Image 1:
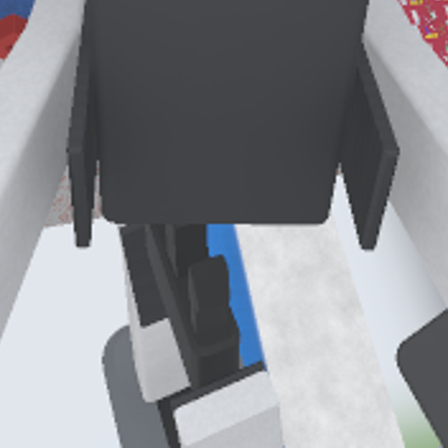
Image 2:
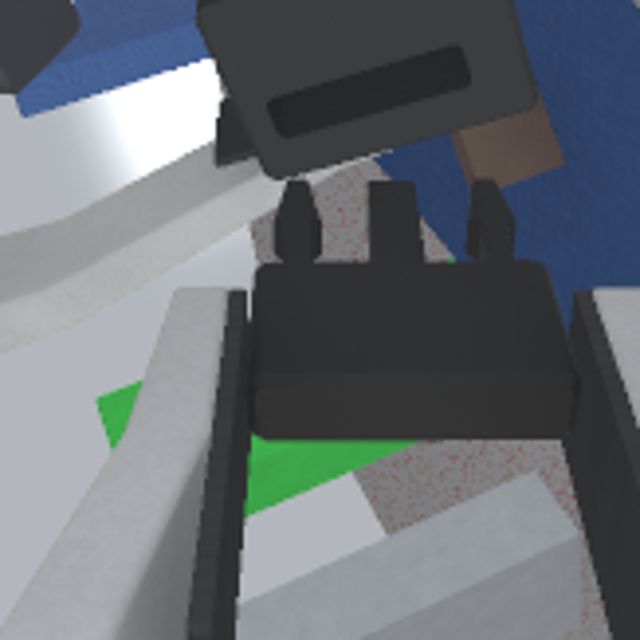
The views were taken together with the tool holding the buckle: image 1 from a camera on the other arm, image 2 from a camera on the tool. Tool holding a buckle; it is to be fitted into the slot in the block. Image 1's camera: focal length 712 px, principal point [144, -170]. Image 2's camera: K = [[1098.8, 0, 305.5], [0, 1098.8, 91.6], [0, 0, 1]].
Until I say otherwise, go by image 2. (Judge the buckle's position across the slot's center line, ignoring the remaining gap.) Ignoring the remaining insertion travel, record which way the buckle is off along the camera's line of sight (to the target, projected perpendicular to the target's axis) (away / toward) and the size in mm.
Toward, 2 mm
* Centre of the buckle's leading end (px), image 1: [185, 208]
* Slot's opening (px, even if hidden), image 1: [178, 112]
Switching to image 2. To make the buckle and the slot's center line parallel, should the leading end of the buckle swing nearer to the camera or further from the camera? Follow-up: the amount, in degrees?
Nearer, 3 degrees
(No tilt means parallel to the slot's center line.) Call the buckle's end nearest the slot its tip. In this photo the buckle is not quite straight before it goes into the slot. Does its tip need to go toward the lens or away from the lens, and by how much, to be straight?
Toward the lens, 3°
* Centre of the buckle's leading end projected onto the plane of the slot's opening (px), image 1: [188, 105]
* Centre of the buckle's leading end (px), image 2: [390, 200]
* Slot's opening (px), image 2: [368, 93]
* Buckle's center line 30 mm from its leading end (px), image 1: [189, 297]
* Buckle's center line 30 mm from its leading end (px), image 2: [408, 370]
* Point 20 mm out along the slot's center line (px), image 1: [177, 187]
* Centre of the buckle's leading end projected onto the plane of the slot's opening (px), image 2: [374, 81]
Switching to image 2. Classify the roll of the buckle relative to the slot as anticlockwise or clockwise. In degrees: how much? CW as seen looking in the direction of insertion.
Clockwise, 18 degrees
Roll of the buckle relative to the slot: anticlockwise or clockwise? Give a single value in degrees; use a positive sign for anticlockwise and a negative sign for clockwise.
-18
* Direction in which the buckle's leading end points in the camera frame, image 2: [0.00, -0.51, 0.86]
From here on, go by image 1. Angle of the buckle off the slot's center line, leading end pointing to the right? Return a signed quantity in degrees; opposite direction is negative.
-3
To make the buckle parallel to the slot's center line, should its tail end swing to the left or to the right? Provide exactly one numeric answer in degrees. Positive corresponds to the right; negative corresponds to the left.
-3
